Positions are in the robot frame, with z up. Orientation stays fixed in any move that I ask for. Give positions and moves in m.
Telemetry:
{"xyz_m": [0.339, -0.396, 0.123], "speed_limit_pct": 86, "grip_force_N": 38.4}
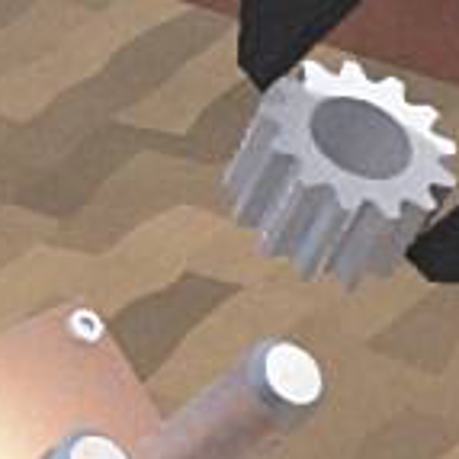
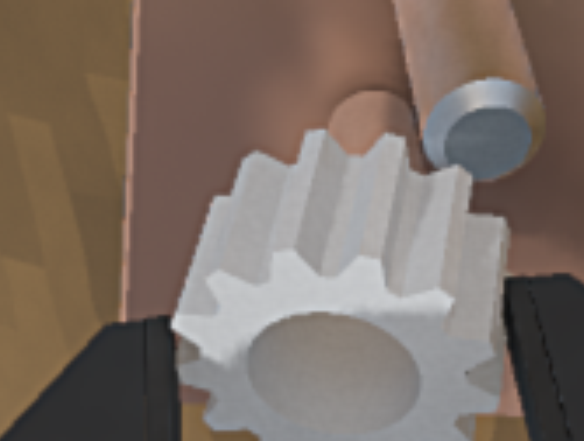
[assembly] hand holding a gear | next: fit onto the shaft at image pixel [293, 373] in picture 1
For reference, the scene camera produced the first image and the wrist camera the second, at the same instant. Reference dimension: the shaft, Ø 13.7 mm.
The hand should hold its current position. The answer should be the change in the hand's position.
[0.000, 0.000, 0.000]
